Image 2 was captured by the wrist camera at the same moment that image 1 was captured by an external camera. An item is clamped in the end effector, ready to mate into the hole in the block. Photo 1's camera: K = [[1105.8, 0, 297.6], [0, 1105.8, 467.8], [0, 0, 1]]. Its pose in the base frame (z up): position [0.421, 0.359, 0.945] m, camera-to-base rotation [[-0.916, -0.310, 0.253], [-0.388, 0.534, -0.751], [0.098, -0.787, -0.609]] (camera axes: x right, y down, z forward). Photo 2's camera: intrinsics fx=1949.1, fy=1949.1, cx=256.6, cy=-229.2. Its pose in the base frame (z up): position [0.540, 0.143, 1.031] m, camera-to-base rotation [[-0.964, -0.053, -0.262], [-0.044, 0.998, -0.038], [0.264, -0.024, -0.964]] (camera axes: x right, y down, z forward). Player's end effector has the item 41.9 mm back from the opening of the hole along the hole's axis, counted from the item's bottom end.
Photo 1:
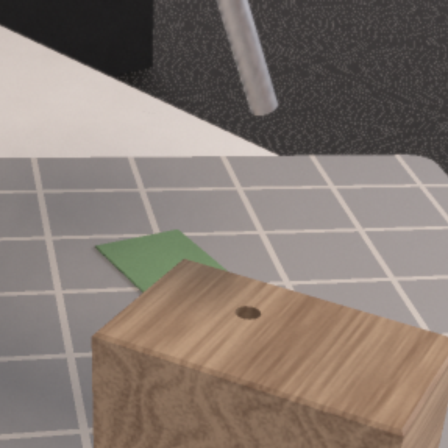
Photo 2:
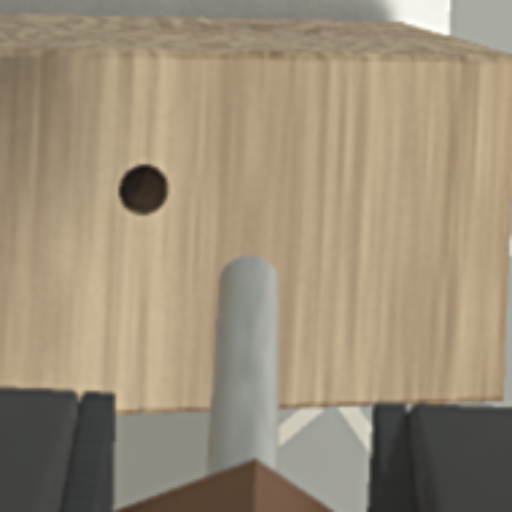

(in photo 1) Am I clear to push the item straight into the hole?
No. Swing the item's tail end 20 degrees right and 9 degrees away from the camera, pivoting on its tip. Then push it straight in.
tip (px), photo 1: (264, 107)
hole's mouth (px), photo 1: (248, 312)
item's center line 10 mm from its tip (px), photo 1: (248, 55)
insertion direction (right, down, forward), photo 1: [-0.10, 0.79, 0.61]
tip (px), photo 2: (249, 283)
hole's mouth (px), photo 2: (143, 189)
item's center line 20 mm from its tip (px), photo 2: (244, 418)
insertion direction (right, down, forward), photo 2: [-0.26, 0.02, 0.96]
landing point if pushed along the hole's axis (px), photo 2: (143, 190)
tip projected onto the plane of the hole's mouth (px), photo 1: (247, 312)
